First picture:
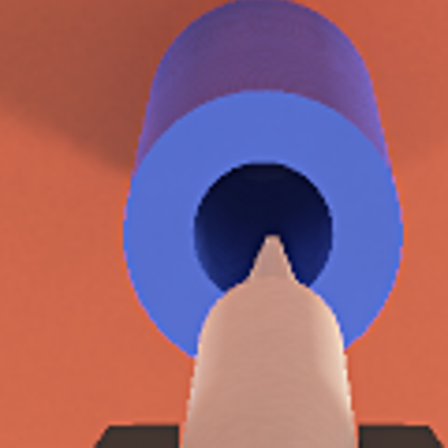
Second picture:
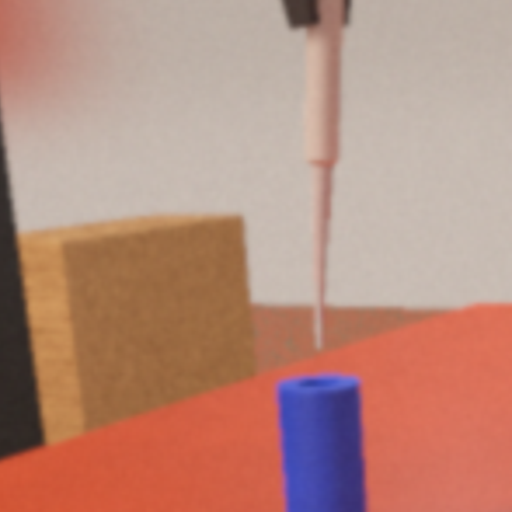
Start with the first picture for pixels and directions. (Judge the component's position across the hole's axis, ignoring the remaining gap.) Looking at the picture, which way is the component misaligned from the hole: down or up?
Up
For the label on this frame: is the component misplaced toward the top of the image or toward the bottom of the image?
Top
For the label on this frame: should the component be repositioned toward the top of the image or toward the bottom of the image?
Bottom
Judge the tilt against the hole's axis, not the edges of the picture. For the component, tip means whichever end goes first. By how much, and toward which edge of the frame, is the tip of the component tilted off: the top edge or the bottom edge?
6° toward the bottom edge
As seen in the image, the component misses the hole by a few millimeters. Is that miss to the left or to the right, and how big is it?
To the right, 0.6 mm
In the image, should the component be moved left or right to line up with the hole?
Left
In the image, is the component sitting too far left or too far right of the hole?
Right
